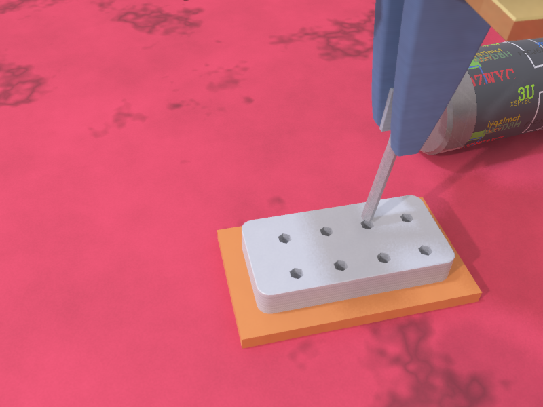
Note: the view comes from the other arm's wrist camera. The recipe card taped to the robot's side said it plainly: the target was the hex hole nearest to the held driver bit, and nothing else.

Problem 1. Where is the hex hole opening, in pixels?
x=367, y=224
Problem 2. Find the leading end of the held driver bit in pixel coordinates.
x=366, y=218
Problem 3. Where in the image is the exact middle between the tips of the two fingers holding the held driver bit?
x=394, y=136
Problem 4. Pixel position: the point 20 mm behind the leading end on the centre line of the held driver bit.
x=380, y=180
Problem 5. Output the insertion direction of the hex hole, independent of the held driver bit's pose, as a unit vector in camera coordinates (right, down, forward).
[-0.01, 0.72, 0.70]
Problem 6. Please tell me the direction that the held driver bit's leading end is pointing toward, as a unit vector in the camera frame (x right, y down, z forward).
[-0.19, 0.79, 0.58]
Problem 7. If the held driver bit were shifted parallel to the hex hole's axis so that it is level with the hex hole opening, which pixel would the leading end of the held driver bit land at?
x=365, y=223
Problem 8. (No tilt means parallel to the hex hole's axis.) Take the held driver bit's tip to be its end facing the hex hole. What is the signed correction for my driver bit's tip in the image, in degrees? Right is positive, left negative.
8°
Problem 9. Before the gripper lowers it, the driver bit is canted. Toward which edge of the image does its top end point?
Right
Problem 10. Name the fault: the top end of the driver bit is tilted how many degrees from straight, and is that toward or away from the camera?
11 degrees away from the camera
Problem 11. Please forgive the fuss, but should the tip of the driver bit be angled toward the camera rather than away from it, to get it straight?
No
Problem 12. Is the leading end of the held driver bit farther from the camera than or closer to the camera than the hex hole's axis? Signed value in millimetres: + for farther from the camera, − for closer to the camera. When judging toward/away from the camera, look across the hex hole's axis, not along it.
0.7
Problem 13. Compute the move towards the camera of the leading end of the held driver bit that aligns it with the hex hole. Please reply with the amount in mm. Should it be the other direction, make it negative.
0.7
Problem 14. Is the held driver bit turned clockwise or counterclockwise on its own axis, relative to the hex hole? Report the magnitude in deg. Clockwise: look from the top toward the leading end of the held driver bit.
Can't tell exactly from this view: probably between 5° clockwise and 23° counterclockwise. A closer look or another angle would help.
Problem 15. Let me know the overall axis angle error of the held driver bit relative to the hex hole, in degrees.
13
